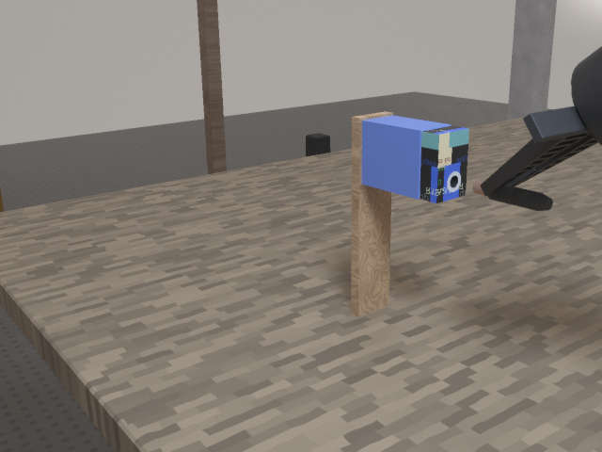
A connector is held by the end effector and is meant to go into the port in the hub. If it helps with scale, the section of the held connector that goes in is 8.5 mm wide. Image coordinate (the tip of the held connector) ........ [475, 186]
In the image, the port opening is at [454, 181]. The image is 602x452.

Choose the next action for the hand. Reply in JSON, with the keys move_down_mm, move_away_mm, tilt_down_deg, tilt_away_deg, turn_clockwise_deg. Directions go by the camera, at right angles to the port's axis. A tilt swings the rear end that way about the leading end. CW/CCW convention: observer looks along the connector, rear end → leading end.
{"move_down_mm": 0.0, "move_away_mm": 0.0, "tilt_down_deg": 0, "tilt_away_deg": 0, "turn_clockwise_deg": 0}
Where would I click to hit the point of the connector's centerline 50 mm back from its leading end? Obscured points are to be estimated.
[541, 202]
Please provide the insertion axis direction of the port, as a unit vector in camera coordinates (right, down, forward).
[-0.62, -0.23, 0.75]
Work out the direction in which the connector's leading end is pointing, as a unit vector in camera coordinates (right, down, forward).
[-0.62, -0.23, 0.75]
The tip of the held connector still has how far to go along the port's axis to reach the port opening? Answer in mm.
18 mm
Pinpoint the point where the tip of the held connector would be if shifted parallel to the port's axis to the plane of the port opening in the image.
[454, 181]
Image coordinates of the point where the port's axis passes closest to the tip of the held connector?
[475, 186]
